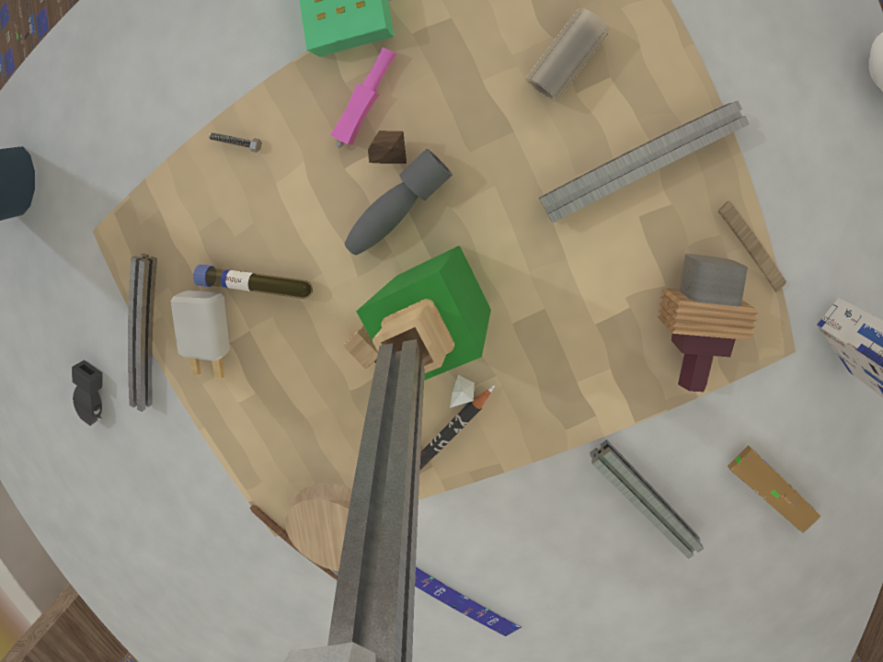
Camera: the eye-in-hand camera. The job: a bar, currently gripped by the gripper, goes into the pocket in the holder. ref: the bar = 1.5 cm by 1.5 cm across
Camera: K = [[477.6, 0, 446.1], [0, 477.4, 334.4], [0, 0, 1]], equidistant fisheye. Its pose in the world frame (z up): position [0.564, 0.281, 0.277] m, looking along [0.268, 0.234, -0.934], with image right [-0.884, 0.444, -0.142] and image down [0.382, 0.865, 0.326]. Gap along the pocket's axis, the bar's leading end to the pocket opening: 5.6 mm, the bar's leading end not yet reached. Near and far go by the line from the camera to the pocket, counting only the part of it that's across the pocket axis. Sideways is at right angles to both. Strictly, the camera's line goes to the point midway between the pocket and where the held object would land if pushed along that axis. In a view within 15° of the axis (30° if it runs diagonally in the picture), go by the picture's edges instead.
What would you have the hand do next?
Swing the bar's rear end 13.6° left and 6.6° to the near side, pivoting on its tip. Turn it 16.9° counterclockwise, as seen from its rear end. Move the bar 1 mm to the near side. Then push it straight in.

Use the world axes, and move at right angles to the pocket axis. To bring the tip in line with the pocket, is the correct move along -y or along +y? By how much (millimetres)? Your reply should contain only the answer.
0 mm

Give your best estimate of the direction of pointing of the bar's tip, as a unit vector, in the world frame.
[0.03, -0.26, -0.97]

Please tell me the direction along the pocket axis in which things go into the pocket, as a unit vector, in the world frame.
[0.00, 0.00, -1.00]

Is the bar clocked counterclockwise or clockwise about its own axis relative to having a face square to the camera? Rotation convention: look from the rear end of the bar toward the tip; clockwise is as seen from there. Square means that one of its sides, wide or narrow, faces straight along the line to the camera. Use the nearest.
counterclockwise
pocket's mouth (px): x=407, y=352
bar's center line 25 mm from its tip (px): x=397, y=397
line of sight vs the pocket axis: 24.9°
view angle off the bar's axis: 34.8°
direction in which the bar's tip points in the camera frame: [-0.01, -0.53, 0.85]
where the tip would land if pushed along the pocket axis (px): x=405, y=352
